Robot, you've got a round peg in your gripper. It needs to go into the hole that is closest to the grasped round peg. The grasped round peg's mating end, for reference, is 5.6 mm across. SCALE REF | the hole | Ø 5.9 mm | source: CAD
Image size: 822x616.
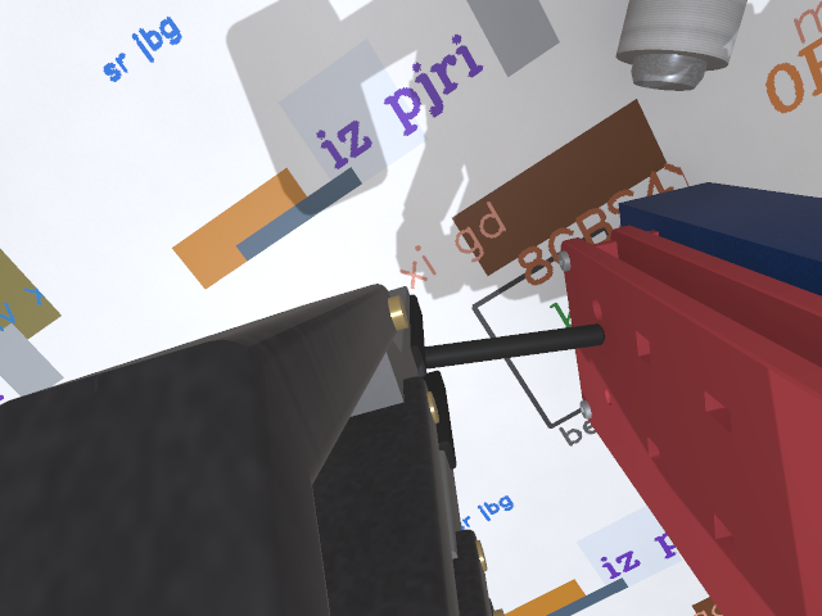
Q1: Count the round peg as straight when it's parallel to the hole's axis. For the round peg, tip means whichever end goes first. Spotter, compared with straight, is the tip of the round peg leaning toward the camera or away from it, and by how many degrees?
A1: Away from the camera, 5°
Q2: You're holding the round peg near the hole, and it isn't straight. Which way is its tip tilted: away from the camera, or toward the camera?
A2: away
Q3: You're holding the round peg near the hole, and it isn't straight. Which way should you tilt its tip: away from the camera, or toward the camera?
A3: toward
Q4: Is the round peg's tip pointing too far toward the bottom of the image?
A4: Yes
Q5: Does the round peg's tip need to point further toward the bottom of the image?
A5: No
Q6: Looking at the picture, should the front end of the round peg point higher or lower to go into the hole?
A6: higher
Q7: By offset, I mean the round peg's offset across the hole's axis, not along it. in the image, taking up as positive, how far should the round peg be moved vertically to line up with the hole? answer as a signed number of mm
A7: +6.1 mm
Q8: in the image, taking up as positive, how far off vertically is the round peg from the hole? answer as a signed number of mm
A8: -6.1 mm
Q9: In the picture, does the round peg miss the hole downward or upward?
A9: It misses downward in the picture.
